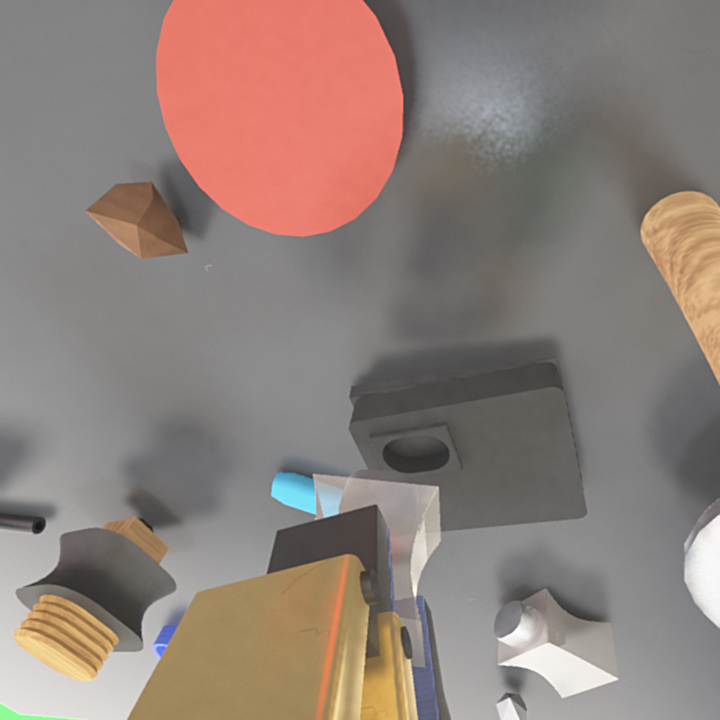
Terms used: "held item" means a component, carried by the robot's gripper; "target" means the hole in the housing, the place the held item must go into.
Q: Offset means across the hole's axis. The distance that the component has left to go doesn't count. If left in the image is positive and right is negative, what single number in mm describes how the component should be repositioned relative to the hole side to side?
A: -7.8 mm
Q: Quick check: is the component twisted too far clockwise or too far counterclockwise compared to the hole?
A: clockwise
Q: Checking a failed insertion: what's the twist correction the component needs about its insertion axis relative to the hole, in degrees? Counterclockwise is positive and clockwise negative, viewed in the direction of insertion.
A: 14.2°
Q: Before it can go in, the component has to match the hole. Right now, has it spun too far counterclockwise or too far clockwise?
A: clockwise
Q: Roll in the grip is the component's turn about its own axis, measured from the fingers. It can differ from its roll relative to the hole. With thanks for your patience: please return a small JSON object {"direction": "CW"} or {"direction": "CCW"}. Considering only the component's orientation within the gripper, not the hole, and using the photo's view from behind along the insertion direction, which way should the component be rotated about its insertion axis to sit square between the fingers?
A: {"direction": "CCW"}
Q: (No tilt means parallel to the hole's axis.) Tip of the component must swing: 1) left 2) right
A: 1
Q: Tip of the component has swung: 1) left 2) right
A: 2
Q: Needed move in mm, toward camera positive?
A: -5.6 mm
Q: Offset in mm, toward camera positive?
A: 5.6 mm
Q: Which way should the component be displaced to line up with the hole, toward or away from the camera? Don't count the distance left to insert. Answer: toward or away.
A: away
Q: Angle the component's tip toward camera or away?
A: away
